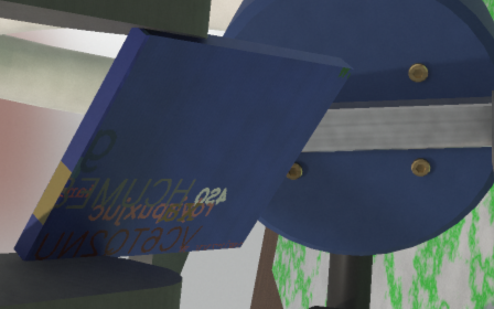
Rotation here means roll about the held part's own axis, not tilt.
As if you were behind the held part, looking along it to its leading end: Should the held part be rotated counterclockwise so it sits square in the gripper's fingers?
yes

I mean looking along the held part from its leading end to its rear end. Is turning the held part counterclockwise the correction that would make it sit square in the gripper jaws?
no
